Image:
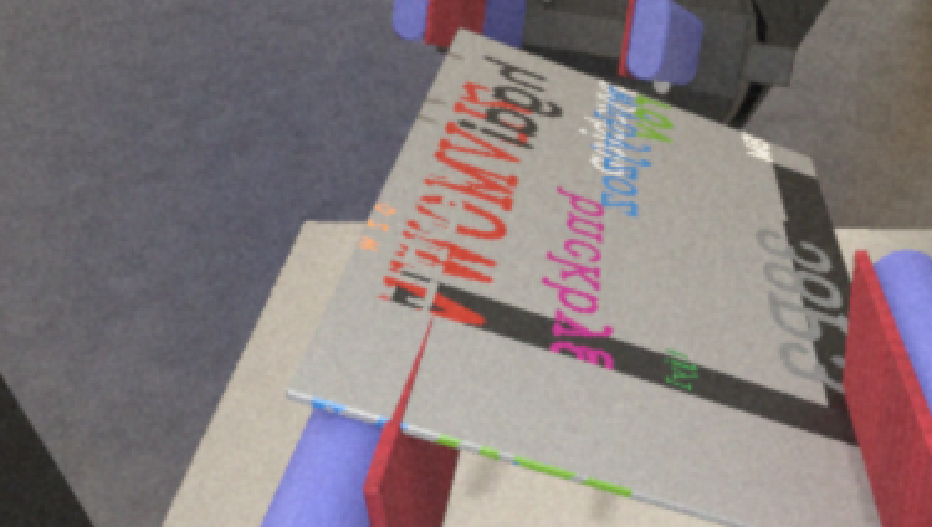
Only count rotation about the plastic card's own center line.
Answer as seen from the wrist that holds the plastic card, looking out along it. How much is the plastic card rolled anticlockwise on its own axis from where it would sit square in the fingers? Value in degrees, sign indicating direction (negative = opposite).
-22
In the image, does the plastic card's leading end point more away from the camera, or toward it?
Away
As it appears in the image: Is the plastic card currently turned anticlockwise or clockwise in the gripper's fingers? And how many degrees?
Clockwise, 22°
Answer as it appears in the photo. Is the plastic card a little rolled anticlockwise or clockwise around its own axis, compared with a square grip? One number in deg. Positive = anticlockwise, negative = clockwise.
-22
